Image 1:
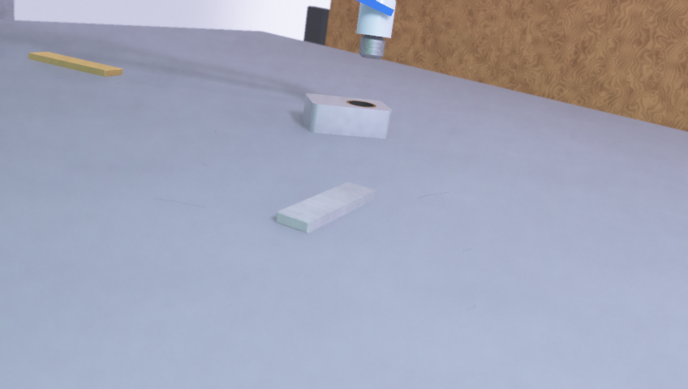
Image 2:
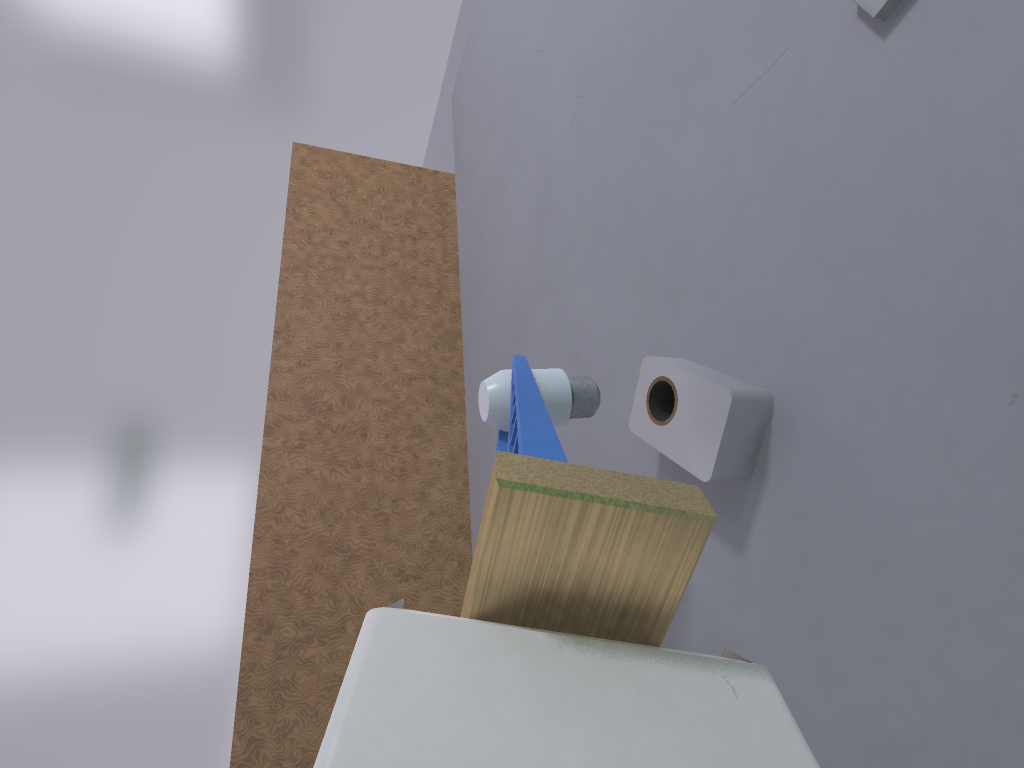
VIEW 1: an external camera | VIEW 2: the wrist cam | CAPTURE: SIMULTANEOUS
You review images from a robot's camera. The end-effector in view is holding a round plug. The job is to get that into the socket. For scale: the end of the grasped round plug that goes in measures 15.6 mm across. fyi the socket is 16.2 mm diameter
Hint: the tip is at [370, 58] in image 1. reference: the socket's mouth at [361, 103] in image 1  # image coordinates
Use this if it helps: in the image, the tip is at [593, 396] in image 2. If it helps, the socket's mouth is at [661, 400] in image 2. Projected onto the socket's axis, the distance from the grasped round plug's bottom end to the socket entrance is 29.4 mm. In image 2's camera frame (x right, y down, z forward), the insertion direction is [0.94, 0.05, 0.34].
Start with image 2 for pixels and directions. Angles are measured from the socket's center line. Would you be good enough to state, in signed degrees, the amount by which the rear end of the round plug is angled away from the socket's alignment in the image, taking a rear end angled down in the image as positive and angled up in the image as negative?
+5°
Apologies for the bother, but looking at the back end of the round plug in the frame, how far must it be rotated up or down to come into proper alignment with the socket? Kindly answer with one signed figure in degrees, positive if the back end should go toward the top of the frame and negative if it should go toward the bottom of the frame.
+5°
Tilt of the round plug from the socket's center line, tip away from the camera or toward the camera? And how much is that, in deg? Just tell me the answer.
Toward, 2 degrees
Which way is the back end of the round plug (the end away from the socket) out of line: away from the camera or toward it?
Away from the camera
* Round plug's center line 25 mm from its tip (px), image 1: [376, 17]
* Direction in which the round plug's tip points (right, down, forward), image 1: [-0.13, 0.96, 0.23]
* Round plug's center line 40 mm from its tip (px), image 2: [490, 401]
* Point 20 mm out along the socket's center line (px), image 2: [617, 398]
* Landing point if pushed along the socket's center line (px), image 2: [659, 399]
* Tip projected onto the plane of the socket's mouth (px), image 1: [363, 104]
